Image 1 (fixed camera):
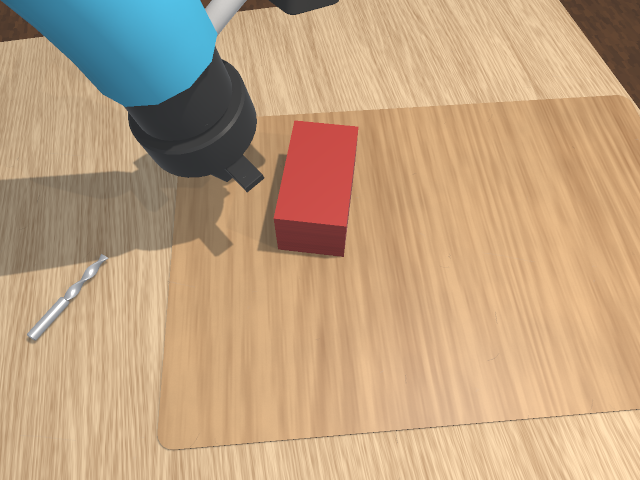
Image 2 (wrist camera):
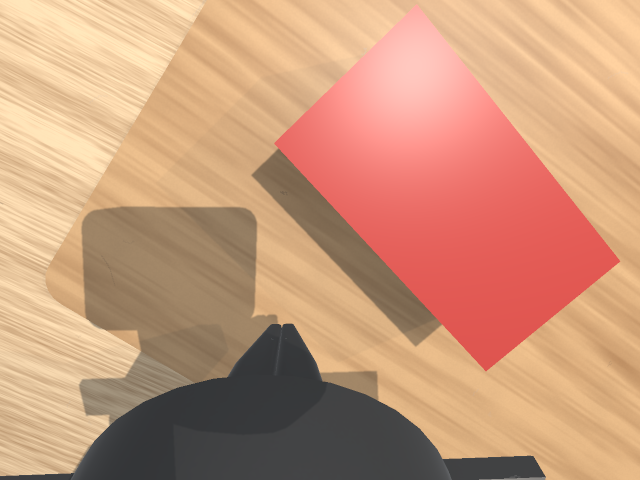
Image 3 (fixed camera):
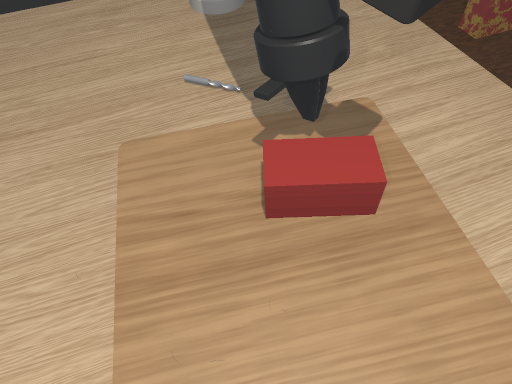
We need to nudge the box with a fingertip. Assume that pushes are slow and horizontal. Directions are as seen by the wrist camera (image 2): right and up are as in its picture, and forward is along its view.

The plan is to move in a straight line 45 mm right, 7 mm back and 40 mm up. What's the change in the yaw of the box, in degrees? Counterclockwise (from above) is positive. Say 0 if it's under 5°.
0
